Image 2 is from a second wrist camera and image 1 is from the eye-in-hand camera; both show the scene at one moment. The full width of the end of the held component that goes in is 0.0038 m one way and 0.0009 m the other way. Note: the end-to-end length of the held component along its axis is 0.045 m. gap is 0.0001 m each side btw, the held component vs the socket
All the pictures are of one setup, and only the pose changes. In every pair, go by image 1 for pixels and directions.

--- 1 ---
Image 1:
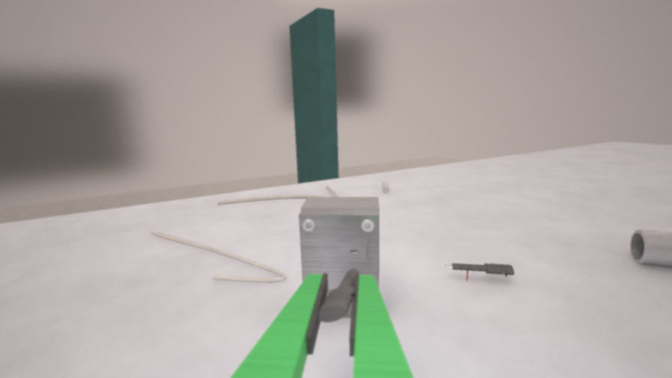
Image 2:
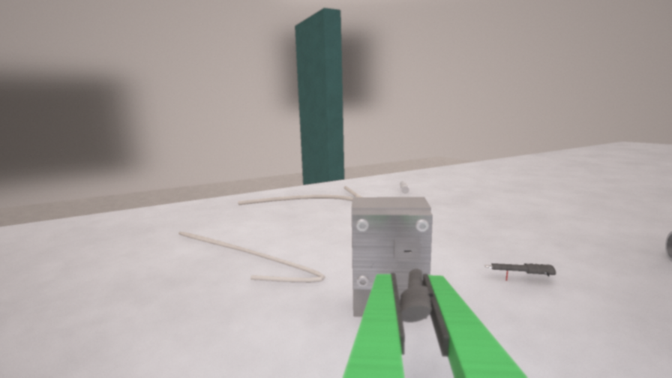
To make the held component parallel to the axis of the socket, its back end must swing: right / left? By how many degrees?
Right, 9°
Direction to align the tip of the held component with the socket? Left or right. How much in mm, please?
Left, 1 mm

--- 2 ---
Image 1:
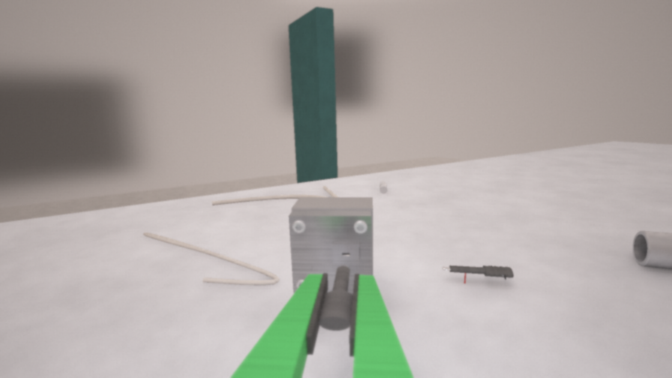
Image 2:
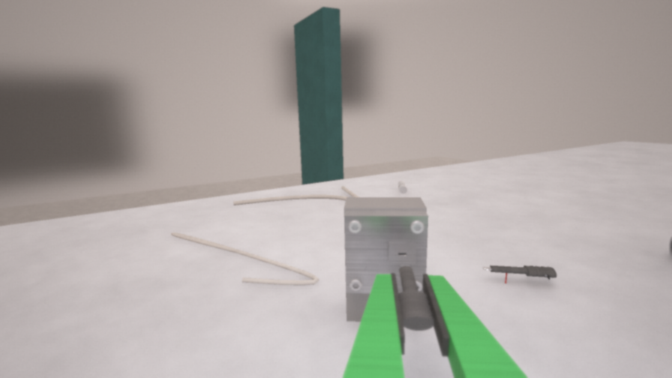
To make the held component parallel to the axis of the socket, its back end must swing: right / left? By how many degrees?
0°
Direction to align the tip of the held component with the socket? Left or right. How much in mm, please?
0 mm
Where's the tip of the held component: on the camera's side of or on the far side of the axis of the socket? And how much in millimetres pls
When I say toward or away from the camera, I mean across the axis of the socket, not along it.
0 mm

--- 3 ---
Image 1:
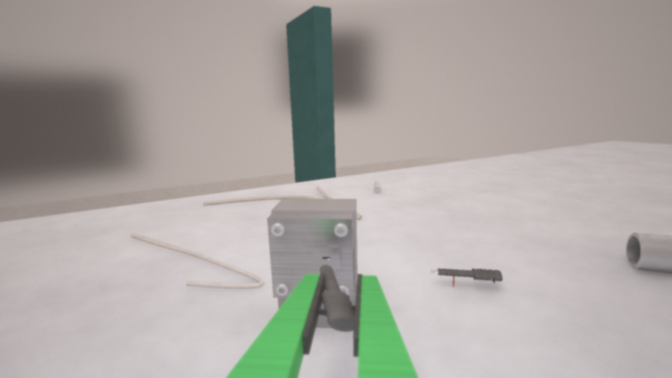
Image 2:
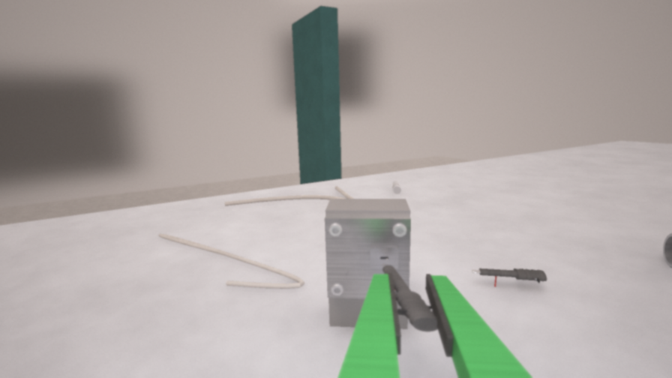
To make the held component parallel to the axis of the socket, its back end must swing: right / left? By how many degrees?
Left, 16°
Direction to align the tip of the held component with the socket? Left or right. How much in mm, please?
0 mm

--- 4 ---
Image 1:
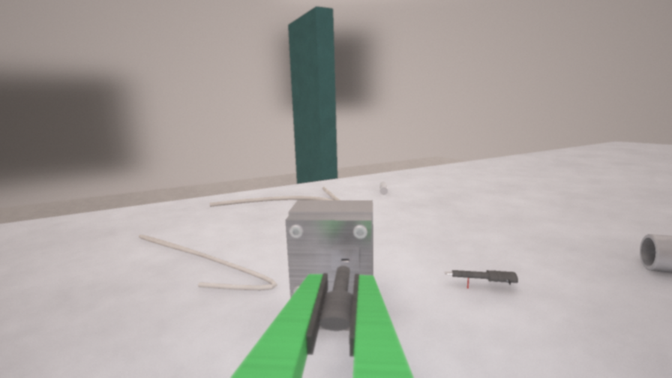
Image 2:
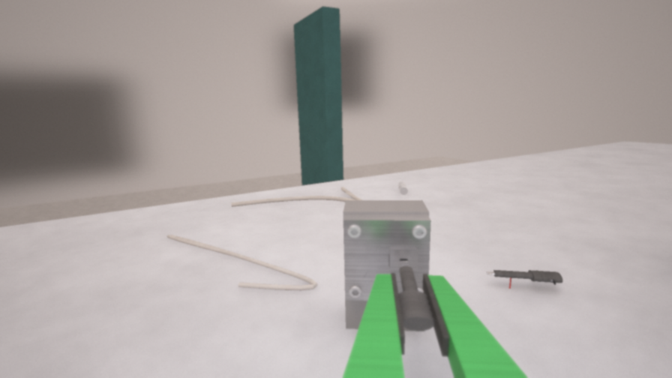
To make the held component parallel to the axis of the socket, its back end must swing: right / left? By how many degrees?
0°
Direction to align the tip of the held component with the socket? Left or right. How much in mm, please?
0 mm
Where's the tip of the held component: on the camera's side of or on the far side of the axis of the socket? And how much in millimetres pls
0 mm

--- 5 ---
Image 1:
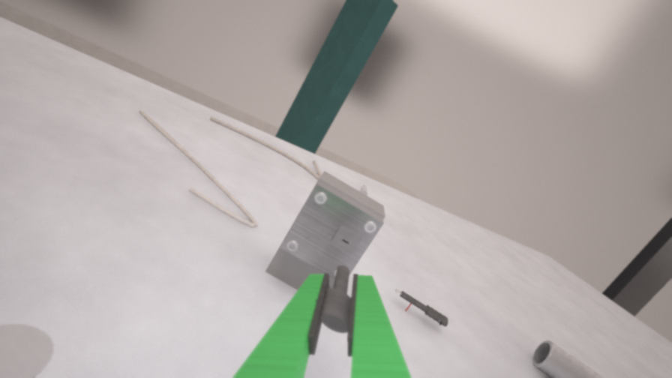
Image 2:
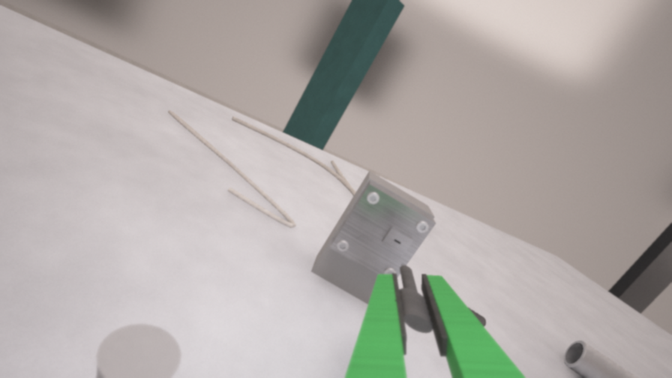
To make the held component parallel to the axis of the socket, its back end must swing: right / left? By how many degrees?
0°
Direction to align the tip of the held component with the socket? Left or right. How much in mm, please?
Left, 1 mm
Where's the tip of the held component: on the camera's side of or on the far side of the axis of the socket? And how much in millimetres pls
0 mm
